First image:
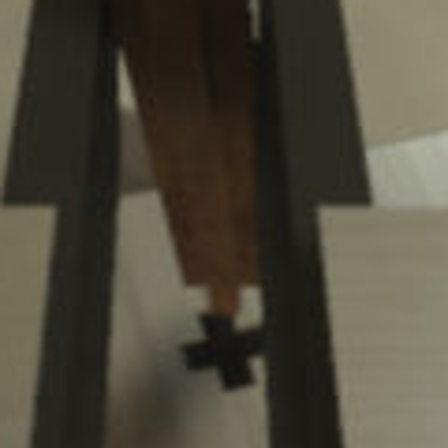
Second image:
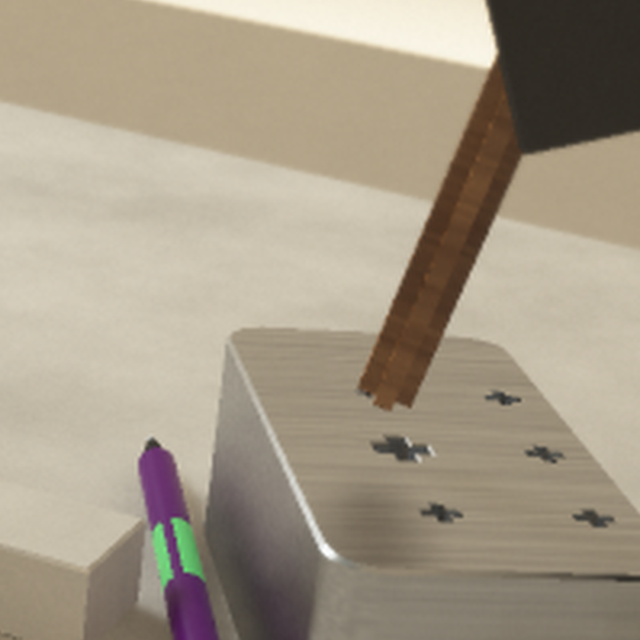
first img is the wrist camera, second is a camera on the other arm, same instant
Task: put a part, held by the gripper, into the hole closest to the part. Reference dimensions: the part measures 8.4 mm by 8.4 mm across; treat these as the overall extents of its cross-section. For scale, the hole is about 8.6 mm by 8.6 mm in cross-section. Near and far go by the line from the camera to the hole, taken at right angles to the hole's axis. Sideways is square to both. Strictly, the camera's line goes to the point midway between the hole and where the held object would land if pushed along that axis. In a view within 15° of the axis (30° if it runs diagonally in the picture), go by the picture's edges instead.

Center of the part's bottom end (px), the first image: (226, 274)
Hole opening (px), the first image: (225, 347)
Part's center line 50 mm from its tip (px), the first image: (196, 90)
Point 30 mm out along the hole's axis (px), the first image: (285, 202)
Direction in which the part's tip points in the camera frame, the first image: [0.06, 0.39, 0.92]
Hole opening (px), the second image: (402, 448)
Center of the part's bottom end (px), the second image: (384, 394)
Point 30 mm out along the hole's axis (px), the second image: (433, 257)
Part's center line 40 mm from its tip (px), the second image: (483, 165)
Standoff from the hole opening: 9 mm
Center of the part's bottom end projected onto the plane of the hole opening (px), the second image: (376, 447)
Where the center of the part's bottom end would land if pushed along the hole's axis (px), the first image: (212, 312)
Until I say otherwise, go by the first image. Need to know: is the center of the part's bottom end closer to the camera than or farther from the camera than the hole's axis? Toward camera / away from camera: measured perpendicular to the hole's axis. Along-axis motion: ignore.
Farther
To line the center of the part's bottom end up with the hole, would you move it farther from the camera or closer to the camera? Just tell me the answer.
Closer
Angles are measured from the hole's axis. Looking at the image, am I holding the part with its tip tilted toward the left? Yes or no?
No
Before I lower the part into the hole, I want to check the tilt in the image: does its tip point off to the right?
Yes
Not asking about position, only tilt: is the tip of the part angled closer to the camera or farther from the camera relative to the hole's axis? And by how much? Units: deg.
Farther, 16°
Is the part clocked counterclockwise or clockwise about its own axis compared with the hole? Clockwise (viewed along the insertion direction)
Clockwise
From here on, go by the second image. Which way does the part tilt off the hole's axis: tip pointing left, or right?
Left
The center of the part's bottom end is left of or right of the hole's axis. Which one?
Left
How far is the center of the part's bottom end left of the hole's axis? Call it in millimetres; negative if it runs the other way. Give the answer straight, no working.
+4
